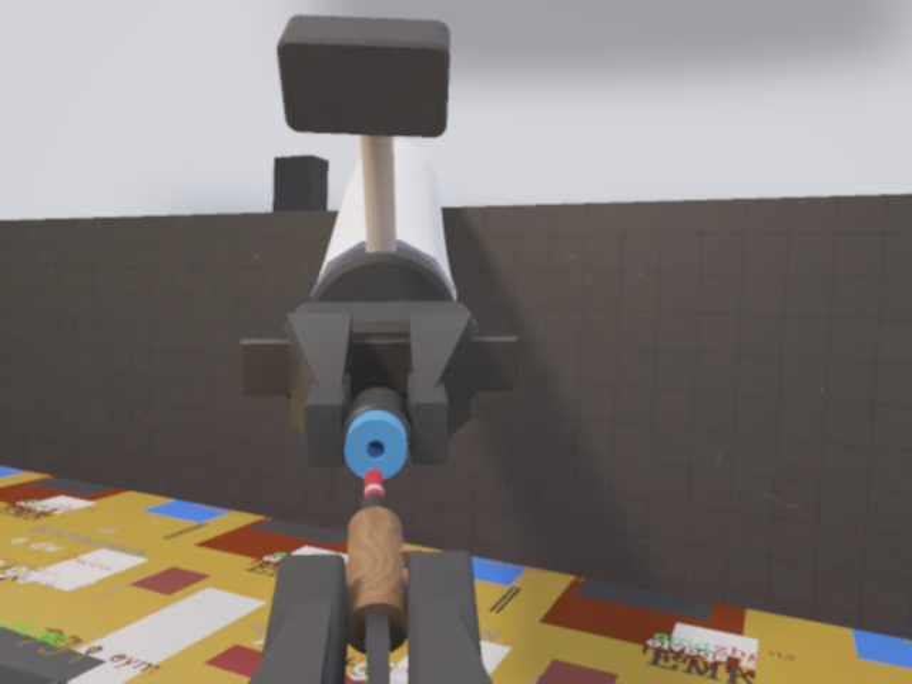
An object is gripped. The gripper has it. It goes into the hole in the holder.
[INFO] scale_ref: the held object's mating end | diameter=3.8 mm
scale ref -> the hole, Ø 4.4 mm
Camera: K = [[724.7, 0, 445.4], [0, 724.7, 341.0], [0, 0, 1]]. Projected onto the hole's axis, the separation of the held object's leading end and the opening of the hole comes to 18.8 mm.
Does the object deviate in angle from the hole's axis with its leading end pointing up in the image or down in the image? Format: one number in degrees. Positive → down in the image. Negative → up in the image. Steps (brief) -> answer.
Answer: Leading end at (373, 476)
50 mm back along its center line: (377, 642)
If it were straight, that would be at (364, 574)
The difference has a component of 72.4 px down in the image
At about 6.63 px/mm, that's 72.4 / 6.63 = 10.9 mm
Its rear end leans asin(10.9 / 50) = 13° that way, so its leading end points up in the image
Final answer: -13
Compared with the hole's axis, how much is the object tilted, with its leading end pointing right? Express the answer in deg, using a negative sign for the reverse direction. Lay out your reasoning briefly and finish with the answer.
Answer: Leading end at (373, 476)
50 mm back along its center line: (377, 642)
If it were straight, that would be at (364, 574)
The difference has a component of 11.9 px right
At about 6.94 px/mm, that's 11.9 / 6.94 = 1.7 mm
Its rear end leans asin(1.7 / 50) = 2° that way, so its leading end points left
Final answer: -2
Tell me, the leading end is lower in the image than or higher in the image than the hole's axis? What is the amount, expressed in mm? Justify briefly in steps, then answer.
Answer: Leading end at (373, 476), hole at (375, 450)
Gap along the axis ≈ 18.8 mm
Pushed straight in, it lands at (375, 454)
Its miss has a component of 4.3 px down in the image
Scale that way ≈ 4.13 px/mm
Offset = 4.3 / 4.13 = 1.0 mm
Final answer: lower, 1.0 mm
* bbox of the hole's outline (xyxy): [366, 441, 384, 459]
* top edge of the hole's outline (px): (375, 441)
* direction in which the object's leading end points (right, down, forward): [-0.11, -0.31, 0.94]
